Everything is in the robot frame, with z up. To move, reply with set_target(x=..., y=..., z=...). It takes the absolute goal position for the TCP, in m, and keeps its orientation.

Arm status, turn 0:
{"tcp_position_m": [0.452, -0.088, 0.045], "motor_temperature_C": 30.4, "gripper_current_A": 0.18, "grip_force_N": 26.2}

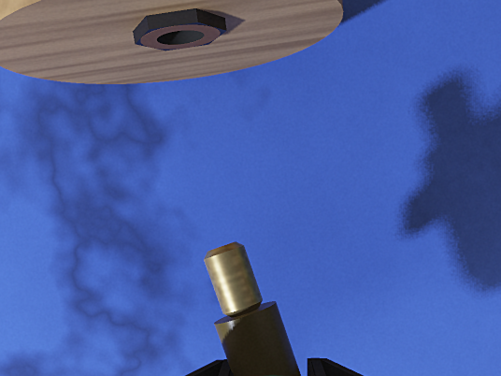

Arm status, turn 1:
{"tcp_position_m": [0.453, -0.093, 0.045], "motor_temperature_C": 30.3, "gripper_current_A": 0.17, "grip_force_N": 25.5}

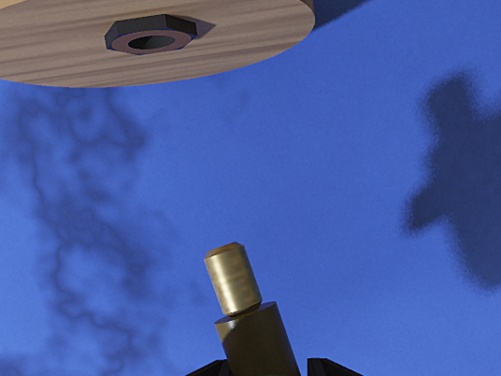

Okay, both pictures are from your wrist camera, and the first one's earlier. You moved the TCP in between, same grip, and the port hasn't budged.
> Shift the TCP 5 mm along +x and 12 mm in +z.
set_target(x=0.458, y=-0.093, z=0.057)
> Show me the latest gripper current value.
0.17 A
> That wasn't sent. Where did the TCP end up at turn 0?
[0.452, -0.088, 0.045]
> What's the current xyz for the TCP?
[0.453, -0.093, 0.045]
